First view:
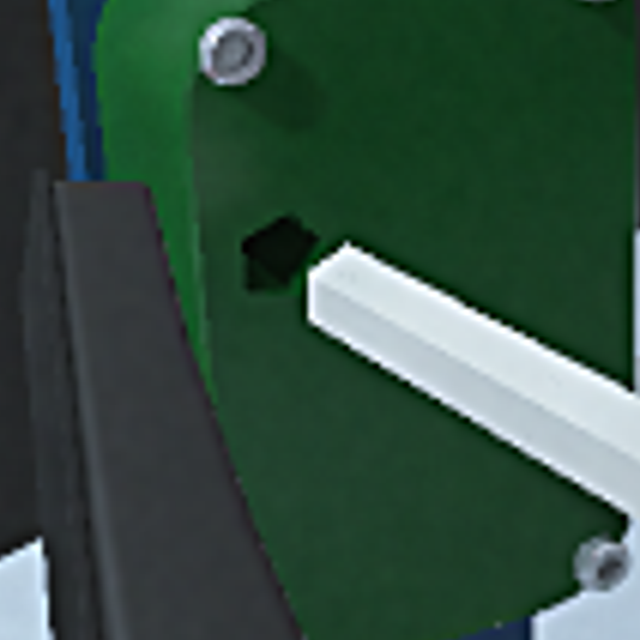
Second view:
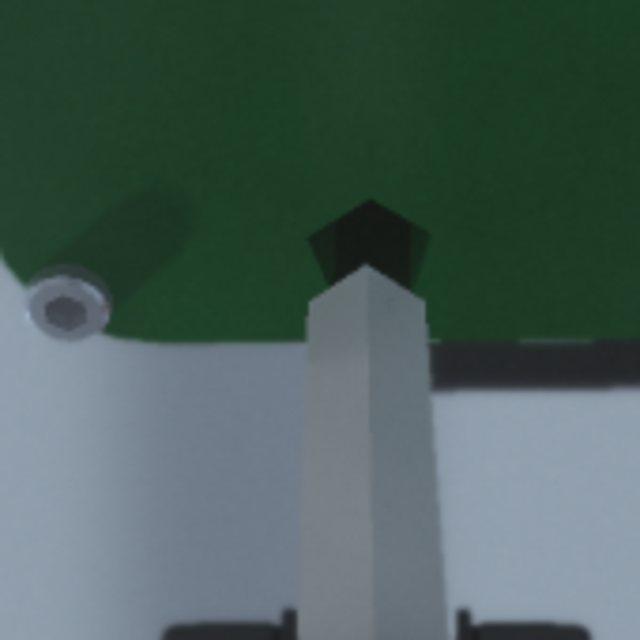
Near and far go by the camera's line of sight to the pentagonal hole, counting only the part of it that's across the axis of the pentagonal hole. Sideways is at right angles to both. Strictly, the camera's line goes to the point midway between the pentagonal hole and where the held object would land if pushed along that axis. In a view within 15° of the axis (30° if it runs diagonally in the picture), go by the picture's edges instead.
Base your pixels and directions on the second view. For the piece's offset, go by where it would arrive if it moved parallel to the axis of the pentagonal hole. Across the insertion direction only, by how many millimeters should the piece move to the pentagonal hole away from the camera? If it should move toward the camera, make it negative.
+1.2 mm
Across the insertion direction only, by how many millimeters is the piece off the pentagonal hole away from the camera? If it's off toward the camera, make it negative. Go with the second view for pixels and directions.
-1.2 mm
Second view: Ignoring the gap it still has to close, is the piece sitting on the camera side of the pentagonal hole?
Yes
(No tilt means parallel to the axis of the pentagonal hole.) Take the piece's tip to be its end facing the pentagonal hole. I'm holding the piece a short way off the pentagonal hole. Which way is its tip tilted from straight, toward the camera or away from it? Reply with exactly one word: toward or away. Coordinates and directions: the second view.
away
